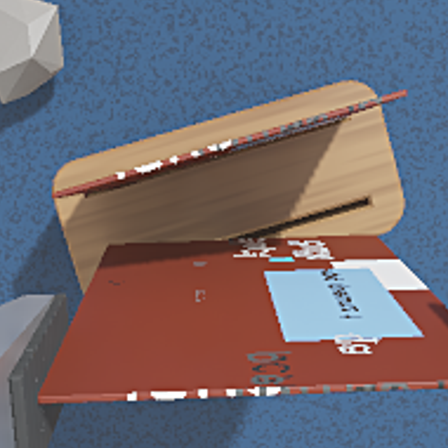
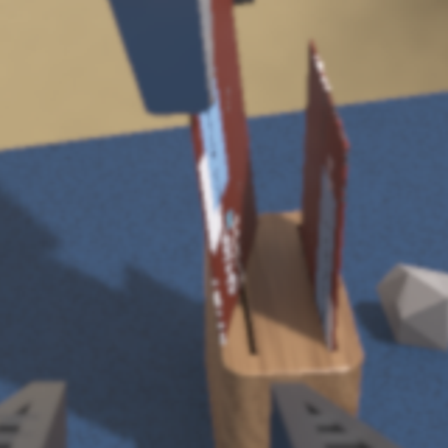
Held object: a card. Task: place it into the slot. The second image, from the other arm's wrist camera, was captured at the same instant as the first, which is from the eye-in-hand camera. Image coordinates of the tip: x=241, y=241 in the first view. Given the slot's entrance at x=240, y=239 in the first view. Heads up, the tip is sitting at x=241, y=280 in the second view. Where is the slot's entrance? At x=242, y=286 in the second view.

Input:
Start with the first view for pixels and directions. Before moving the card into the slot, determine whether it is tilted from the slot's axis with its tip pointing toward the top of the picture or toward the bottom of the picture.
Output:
up
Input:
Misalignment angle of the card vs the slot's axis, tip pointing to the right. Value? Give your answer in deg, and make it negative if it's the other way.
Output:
1
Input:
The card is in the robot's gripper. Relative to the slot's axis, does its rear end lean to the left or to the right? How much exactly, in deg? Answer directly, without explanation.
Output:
left, 1°
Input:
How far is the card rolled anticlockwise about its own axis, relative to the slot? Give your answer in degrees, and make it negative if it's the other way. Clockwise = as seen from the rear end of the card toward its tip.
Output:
-14
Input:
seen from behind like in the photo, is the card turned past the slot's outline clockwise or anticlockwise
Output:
clockwise
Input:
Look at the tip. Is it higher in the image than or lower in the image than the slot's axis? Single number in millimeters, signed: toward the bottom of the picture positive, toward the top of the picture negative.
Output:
0.2
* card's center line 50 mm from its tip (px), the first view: x=257, y=306
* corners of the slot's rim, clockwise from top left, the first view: x=115, y=272, x=364, y=199, x=366, y=206, x=117, y=279
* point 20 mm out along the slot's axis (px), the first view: x=247, y=247
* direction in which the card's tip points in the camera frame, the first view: [-0.02, -0.27, 0.96]
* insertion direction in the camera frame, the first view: [-0.04, -0.15, 0.99]
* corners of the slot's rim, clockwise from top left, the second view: x=229, y=229, x=235, y=229, x=256, y=351, x=250, y=352
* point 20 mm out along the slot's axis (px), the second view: x=243, y=216
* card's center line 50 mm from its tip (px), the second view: x=216, y=89
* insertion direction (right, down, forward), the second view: [0.02, 0.79, 0.61]
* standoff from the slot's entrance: 1.8 mm
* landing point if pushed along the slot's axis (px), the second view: x=241, y=286
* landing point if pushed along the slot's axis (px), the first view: x=241, y=240
